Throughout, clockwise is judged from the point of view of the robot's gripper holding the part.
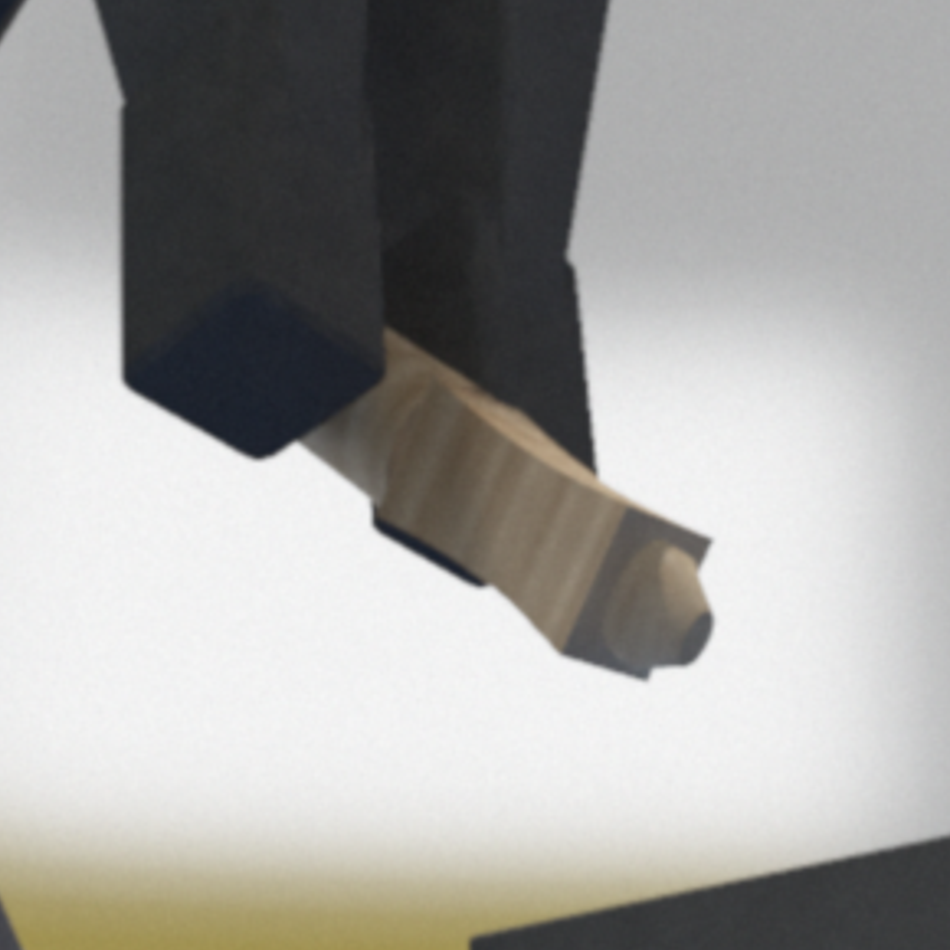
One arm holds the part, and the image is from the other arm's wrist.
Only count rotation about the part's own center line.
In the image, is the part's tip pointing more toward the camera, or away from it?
toward
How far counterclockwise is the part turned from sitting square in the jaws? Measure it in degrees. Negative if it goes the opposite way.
-10
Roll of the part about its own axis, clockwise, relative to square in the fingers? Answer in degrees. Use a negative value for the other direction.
10
